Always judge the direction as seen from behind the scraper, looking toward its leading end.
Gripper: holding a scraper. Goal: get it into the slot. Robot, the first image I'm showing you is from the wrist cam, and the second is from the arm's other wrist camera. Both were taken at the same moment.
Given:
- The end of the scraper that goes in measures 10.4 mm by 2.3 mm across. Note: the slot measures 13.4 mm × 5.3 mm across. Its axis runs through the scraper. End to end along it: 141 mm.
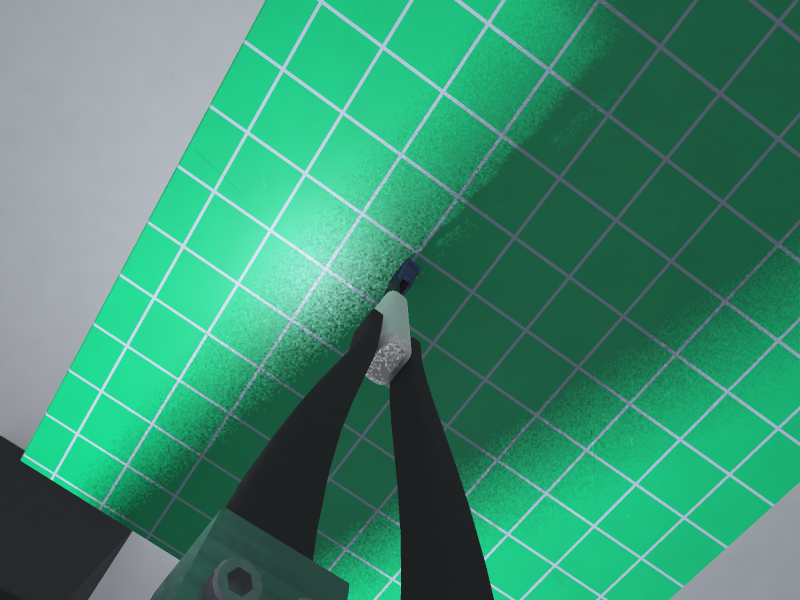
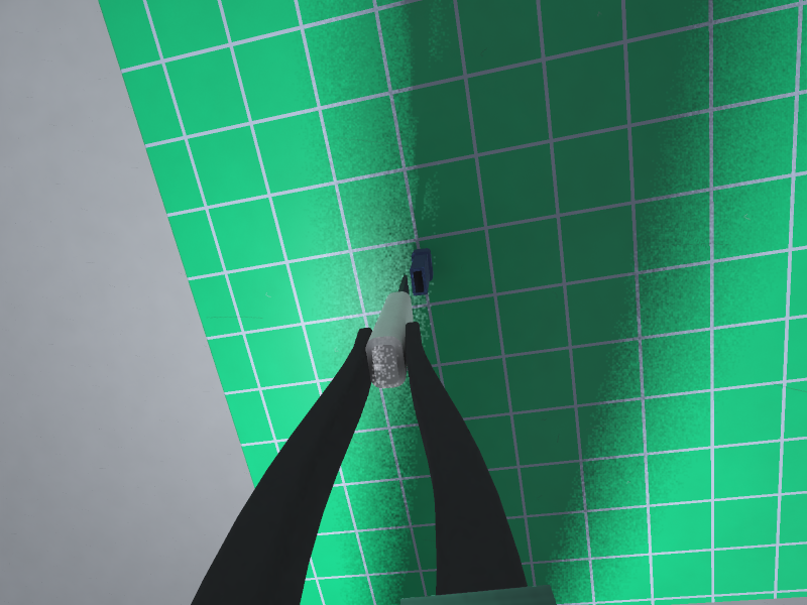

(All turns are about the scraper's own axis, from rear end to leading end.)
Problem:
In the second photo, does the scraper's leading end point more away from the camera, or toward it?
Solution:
Away
